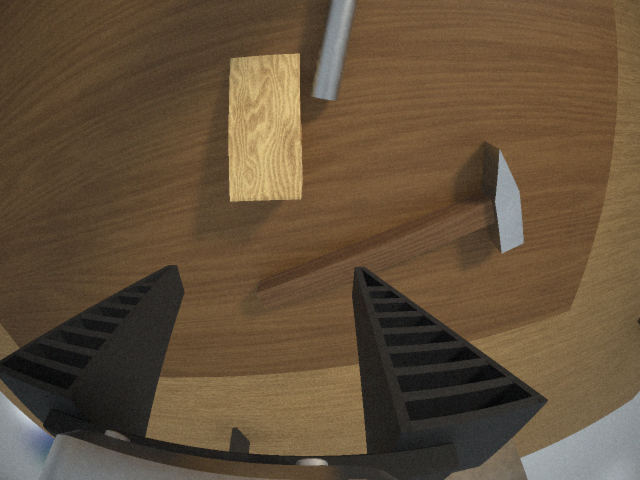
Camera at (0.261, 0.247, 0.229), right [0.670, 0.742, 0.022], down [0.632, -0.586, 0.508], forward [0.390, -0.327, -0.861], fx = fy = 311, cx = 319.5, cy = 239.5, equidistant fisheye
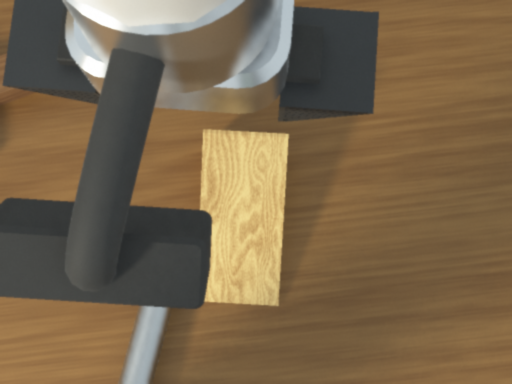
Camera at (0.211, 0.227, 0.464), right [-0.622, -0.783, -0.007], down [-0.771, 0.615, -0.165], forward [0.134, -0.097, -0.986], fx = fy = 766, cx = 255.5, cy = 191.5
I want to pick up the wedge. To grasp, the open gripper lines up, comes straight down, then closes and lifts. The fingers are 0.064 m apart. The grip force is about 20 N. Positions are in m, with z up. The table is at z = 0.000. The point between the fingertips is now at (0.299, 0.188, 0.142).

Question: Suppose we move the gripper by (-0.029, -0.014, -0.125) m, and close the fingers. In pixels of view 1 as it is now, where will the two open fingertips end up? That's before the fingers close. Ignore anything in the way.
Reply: (203, 158) and (291, 155)

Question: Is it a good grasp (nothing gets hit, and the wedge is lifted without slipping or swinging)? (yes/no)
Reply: no
